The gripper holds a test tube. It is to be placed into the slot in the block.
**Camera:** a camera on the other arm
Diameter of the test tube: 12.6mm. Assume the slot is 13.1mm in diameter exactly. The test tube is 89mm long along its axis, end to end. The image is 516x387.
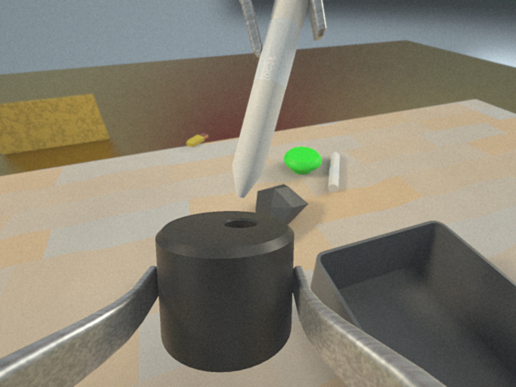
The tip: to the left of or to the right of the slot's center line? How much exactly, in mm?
0.0 mm
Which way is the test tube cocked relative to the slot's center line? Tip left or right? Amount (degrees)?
15° left
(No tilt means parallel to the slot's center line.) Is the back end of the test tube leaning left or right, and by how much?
Right, 15°
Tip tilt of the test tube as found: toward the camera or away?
As found, the tip is tilted 4° toward the camera.
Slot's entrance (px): [240, 222]
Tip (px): [240, 197]
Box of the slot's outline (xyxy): [224, 218, 256, 227]
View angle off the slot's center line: 74°
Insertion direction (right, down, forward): [0.00, 0.99, 0.17]
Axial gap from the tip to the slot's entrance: 10.6 mm
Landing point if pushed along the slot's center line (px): [240, 222]
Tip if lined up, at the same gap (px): [240, 197]
